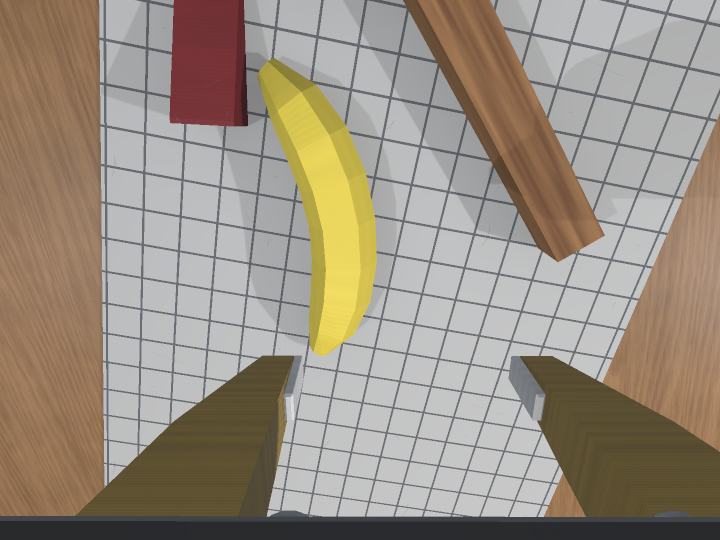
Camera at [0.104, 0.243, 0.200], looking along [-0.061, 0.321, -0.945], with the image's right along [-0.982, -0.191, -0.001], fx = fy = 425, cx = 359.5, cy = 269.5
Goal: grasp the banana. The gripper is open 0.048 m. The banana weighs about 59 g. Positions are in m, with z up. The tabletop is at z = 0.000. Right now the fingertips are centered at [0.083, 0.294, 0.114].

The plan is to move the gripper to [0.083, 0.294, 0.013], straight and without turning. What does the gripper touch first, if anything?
The banana
